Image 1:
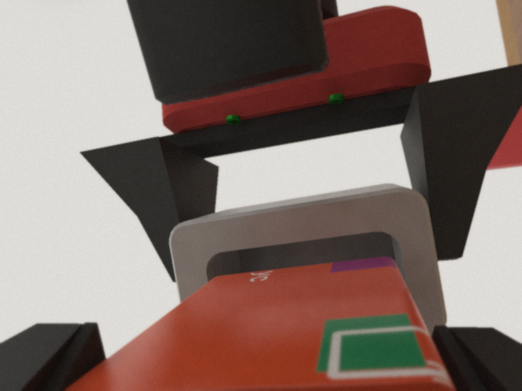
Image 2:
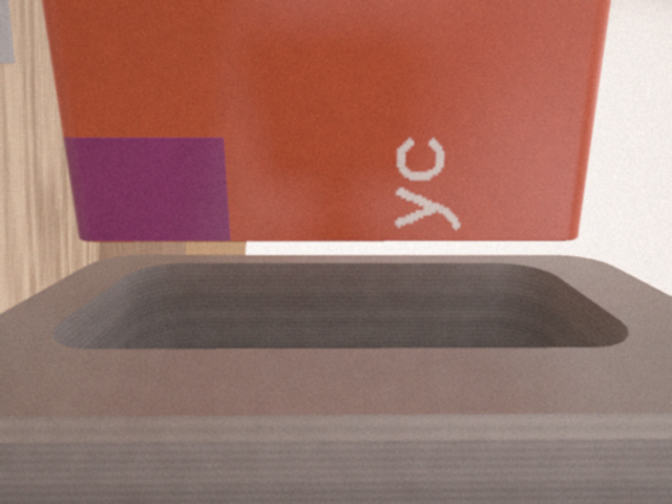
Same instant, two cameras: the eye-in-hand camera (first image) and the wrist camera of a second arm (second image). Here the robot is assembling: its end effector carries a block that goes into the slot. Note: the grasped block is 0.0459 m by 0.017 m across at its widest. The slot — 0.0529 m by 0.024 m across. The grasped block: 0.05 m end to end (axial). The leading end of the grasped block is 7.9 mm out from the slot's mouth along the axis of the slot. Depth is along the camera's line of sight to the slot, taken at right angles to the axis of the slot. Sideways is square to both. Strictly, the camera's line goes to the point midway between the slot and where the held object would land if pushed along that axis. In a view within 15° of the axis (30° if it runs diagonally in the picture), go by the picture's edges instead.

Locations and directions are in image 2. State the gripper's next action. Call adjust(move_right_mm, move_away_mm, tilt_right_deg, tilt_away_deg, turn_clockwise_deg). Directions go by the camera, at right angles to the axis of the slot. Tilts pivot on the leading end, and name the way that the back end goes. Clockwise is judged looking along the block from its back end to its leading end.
adjust(1.2, -1.1, 0, 0, 0)
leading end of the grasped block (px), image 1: (302, 300)
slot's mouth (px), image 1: (301, 286)
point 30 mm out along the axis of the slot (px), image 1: (278, 338)
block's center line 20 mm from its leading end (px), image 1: (287, 338)
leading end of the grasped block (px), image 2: (332, 222)
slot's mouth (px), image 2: (343, 295)
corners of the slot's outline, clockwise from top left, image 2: (21, 349), (143, 262), (538, 263), (658, 347)
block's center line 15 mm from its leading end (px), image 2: (331, 71)
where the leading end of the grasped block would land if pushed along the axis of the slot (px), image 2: (332, 292)
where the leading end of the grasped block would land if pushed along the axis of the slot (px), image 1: (306, 290)
